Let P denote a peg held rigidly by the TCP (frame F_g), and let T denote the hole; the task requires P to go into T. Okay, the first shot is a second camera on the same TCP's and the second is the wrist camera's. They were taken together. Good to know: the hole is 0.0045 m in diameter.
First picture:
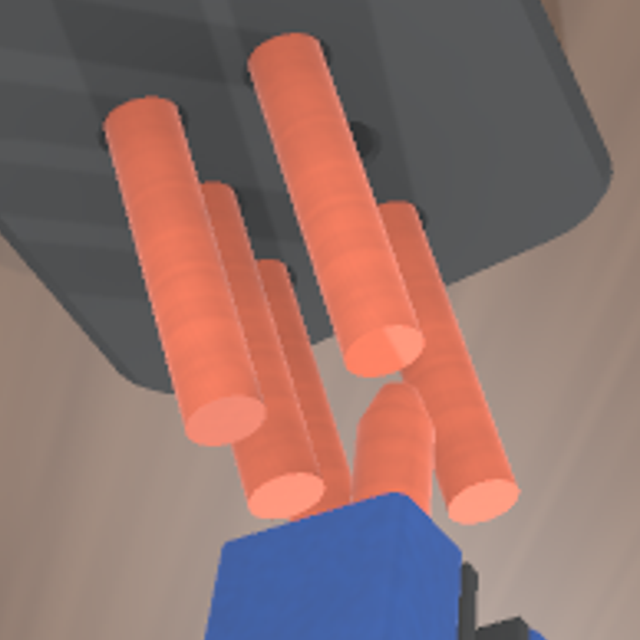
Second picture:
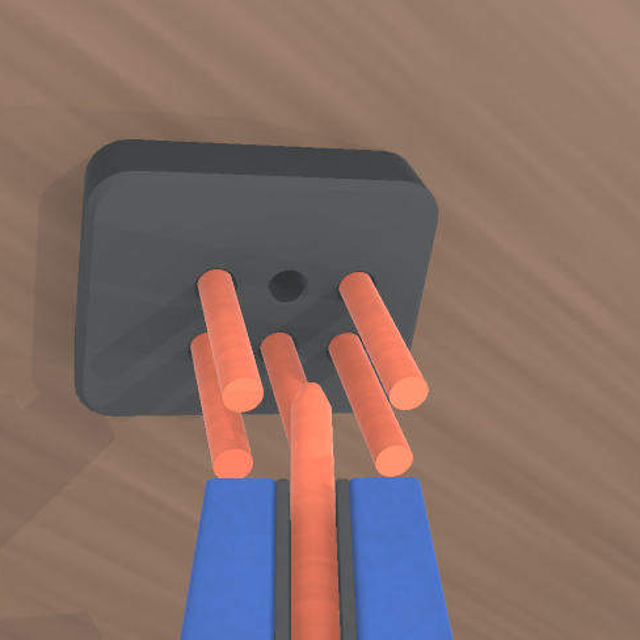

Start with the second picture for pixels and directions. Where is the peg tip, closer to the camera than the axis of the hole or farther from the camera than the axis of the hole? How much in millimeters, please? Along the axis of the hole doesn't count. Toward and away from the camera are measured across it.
0.6 mm farther
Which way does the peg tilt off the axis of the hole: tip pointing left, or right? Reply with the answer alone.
right
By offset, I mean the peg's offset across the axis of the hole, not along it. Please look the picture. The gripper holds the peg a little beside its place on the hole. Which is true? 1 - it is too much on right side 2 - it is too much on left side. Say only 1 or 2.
2
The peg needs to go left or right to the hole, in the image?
Right
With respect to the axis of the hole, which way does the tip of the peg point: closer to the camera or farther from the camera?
closer
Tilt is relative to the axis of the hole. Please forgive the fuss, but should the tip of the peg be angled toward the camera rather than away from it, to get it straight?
No
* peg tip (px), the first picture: x=398, y=394
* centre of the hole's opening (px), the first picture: x=339, y=151
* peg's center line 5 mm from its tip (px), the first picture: x=392, y=469
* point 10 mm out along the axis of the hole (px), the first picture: x=384, y=280
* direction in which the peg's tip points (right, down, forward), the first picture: [0.01, -0.71, 0.70]
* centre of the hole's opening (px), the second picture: x=287, y=288
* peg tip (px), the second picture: x=310, y=388
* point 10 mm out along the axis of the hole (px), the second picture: x=305, y=335
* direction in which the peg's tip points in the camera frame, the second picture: [0.02, -0.63, 0.78]
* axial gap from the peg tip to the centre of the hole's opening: 18.1 mm
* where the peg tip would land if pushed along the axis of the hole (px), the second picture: x=277, y=296
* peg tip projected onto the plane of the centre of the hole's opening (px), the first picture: x=315, y=149
